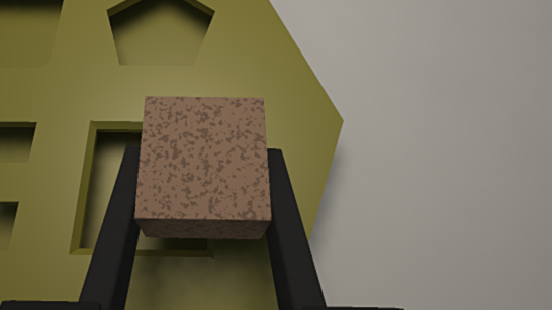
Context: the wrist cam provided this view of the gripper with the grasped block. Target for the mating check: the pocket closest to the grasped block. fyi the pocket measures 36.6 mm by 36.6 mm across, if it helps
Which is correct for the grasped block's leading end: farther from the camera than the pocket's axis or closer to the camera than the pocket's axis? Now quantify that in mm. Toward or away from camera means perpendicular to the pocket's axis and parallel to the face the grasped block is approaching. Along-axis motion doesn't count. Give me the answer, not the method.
Closer, 5.1 mm
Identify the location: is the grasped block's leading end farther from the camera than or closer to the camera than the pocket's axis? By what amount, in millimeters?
Closer, 5.1 mm
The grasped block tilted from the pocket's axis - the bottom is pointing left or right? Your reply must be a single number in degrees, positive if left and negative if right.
0
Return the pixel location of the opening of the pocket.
(147, 183)
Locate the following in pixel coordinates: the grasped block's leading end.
(203, 181)
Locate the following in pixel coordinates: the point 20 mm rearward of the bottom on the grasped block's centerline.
(203, 158)
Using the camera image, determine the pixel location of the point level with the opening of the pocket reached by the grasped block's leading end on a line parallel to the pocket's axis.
(203, 189)
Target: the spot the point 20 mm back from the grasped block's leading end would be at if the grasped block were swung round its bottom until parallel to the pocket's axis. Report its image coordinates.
(203, 158)
